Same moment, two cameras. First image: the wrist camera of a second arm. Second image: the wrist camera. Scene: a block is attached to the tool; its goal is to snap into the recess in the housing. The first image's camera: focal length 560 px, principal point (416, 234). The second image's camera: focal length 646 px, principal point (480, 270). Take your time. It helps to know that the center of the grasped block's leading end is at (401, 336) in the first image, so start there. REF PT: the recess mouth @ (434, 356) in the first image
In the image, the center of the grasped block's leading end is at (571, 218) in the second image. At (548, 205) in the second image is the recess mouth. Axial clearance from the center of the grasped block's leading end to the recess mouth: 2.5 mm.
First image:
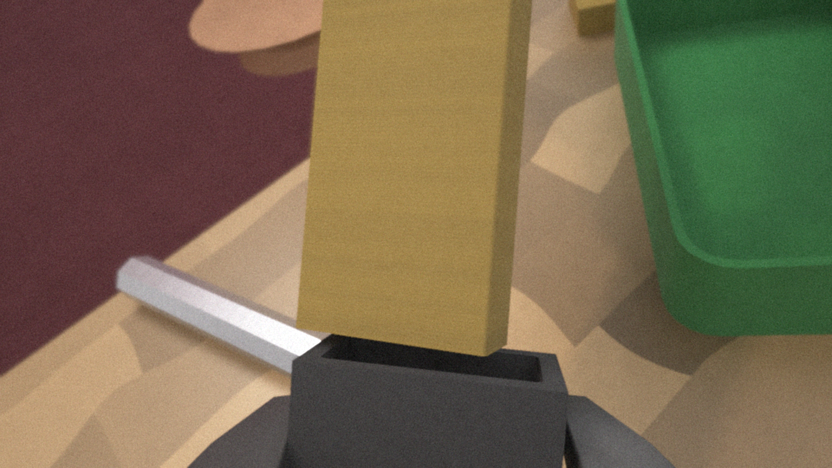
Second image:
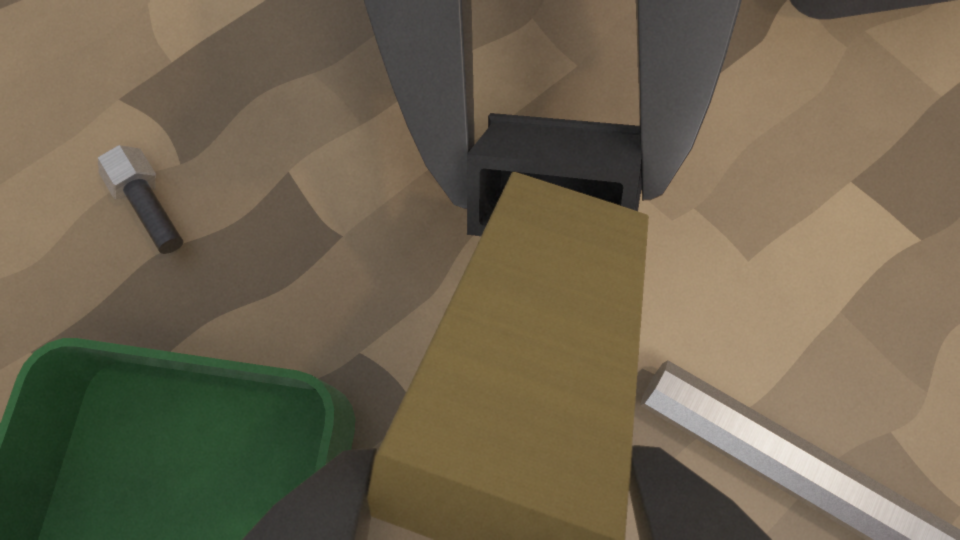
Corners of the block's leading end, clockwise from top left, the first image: (293, 327), (336, 320), (507, 344), (485, 356)
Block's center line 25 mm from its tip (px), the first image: (412, 192)
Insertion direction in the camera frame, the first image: [-0.07, 1.00, 0.05]
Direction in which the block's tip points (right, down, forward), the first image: [-0.08, 1.00, -0.03]
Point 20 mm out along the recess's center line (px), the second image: (534, 240)
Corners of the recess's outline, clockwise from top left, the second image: (479, 168), (624, 183), (616, 241), (478, 225)
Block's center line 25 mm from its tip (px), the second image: (555, 274)
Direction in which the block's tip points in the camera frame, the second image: [0.24, -0.55, 0.80]
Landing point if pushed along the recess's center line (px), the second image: (572, 214)
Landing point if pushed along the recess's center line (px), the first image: (400, 350)

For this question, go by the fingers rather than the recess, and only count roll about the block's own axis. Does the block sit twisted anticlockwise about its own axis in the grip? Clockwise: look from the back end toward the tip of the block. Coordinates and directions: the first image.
No

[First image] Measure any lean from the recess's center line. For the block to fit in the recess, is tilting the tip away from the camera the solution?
Yes

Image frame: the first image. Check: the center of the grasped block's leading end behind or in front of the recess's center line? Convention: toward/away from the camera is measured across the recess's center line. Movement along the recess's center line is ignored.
Behind

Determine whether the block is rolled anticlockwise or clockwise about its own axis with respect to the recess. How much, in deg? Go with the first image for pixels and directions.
13° clockwise

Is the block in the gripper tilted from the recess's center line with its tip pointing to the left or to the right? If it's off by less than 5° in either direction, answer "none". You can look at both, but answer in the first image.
none
